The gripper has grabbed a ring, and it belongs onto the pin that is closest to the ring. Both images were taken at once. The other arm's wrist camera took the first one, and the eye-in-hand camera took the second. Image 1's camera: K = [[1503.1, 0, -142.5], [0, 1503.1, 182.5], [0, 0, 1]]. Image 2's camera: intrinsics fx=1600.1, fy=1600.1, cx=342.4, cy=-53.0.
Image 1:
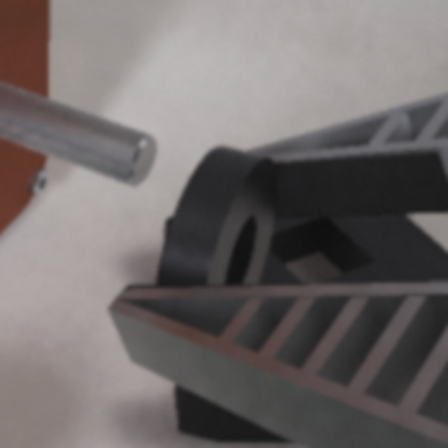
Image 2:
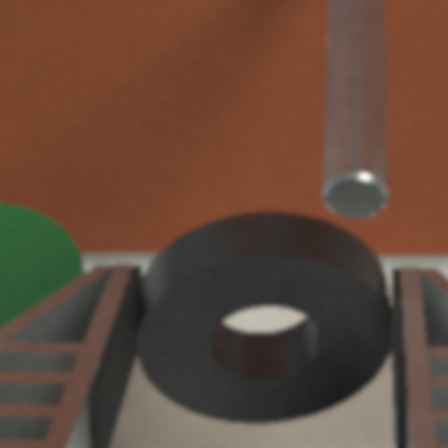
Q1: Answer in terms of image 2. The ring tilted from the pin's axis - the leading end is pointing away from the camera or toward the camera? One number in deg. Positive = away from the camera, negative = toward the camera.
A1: 2
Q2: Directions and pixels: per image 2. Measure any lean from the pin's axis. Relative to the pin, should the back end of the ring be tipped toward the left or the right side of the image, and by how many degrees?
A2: Toward the left side, 5 degrees
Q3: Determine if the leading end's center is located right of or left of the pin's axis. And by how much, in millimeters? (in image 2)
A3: left, 8.5 mm
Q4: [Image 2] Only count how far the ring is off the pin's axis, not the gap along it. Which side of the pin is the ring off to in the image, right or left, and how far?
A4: Left, 8.5 mm
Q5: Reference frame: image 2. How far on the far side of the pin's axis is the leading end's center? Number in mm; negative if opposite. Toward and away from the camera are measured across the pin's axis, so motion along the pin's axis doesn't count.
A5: 2.2
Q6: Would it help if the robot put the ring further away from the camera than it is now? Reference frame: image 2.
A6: No
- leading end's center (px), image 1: (193, 245)
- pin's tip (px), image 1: (145, 162)
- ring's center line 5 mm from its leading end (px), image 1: (235, 258)
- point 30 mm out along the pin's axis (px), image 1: (390, 250)
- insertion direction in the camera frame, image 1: [-0.80, -0.33, 0.51]
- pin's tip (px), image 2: (355, 199)
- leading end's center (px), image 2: (263, 296)
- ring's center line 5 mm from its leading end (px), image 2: (265, 338)
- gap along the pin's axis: 10.8 mm
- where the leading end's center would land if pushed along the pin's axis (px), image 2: (269, 210)
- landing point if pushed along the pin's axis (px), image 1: (108, 213)
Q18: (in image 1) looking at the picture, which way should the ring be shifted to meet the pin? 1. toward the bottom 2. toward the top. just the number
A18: 2
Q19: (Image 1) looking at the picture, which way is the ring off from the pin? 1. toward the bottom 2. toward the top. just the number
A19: 1
